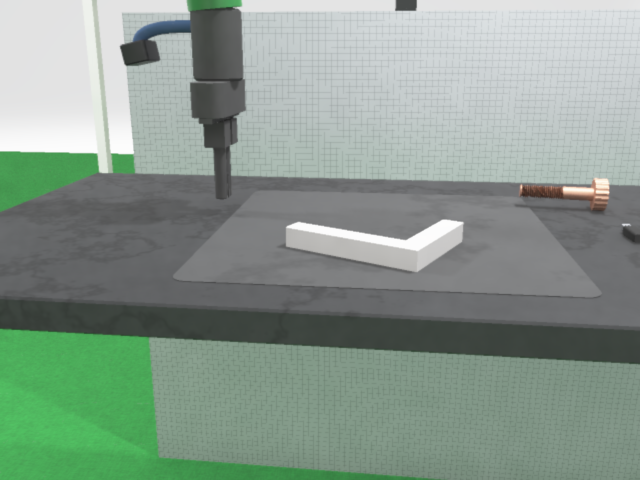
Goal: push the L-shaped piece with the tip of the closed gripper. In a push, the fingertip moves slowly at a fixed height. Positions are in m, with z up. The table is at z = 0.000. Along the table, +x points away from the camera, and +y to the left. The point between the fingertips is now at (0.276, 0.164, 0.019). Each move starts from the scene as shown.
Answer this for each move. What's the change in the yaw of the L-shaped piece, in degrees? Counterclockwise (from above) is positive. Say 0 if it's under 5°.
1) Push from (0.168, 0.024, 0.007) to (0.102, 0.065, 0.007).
31
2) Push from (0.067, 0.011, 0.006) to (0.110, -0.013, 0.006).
0
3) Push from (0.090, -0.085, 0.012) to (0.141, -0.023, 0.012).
28
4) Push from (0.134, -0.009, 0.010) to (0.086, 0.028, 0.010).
14
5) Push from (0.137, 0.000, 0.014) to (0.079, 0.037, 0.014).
25
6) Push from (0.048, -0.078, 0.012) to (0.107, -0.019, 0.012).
0
